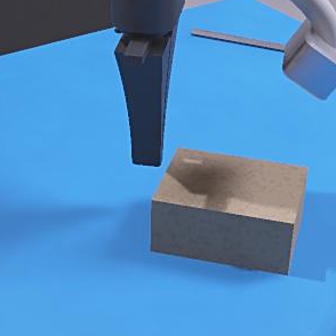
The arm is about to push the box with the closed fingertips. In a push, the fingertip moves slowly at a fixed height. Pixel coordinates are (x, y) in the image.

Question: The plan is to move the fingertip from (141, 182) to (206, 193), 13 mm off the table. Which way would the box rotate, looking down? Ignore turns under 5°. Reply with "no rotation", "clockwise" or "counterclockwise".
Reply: clockwise
